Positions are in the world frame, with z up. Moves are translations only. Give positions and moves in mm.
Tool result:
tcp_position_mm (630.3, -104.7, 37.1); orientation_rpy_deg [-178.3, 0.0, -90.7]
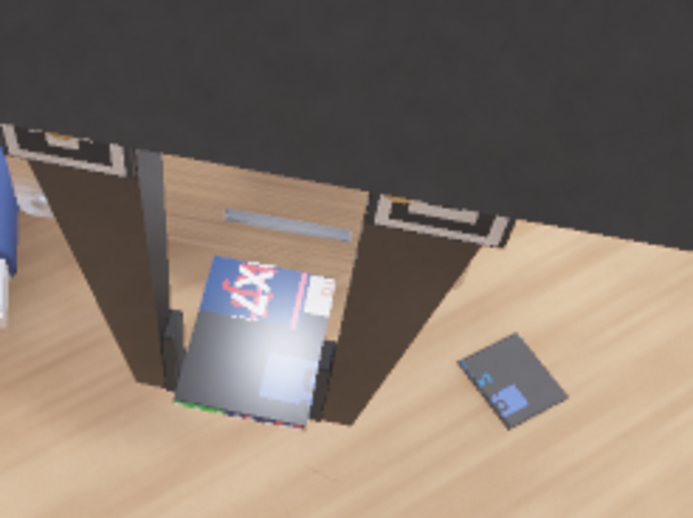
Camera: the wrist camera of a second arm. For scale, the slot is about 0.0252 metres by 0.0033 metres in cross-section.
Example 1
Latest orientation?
[-178.3, 0.0, -90.7]
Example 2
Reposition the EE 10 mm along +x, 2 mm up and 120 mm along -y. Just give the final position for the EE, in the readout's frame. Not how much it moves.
(640.3, -224.7, 39.1)
